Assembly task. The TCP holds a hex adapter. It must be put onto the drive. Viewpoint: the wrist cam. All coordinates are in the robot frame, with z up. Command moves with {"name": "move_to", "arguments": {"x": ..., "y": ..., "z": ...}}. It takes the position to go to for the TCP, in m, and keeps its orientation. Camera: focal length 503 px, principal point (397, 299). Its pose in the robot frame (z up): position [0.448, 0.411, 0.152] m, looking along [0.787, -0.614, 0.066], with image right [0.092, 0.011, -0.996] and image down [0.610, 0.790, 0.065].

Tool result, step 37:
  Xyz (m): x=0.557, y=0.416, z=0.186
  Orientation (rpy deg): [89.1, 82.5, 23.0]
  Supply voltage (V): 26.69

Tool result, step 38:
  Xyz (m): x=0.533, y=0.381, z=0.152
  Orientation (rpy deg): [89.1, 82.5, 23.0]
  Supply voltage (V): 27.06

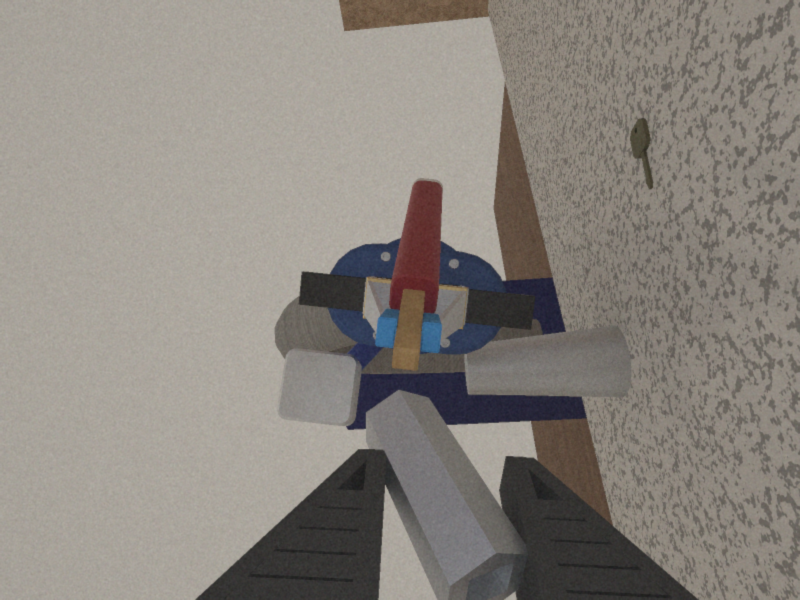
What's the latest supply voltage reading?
27.06 V
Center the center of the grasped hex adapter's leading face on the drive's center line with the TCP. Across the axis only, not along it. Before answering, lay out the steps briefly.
Now at x=0.533, y=0.381, z=0.152
Move by x=0.005, y=0.002, z=0.001
x: 0.533 + 0.005 = 0.538
y: 0.381 + 0.002 = 0.383
z: 0.152 + 0.001 = 0.153
Answer: {"name": "move_to", "arguments": {"x": 0.538, "y": 0.383, "z": 0.153}}
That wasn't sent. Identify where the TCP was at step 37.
x=0.557, y=0.416, z=0.186
